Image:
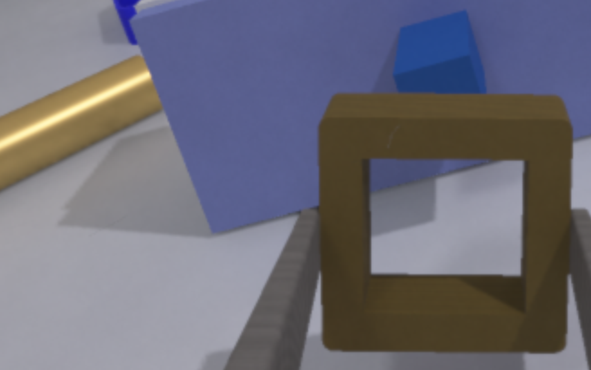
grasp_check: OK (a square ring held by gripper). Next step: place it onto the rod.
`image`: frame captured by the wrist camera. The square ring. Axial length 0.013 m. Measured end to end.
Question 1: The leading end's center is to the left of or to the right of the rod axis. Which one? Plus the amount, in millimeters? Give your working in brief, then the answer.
Leading end at x=446, y=203, rod at x=441, y=100
Gap along the axis ≈ 45.0 mm
Pushed straight on, it lands at x=446, y=100
Its miss has a component of 4.8 px to the right
Scale that way ≈ 4.58 px/mm
Offset = 4.8 / 4.58 = 1.0 mm
Final answer: Right, 1.0 mm

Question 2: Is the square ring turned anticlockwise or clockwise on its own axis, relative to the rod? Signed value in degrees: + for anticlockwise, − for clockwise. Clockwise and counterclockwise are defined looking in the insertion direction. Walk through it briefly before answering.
Across its leading end, its midline runs from x=331, y=202 to x=561, y=204
Matched to the rod, that would run from x=336, y=232 to x=557, y=174
So it's rolled about 16° clockwise
Final answer: -16
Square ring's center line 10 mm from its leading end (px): x=445, y=230
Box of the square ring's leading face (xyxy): [329, 91, 564, 311]
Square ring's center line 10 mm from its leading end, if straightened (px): x=446, y=235
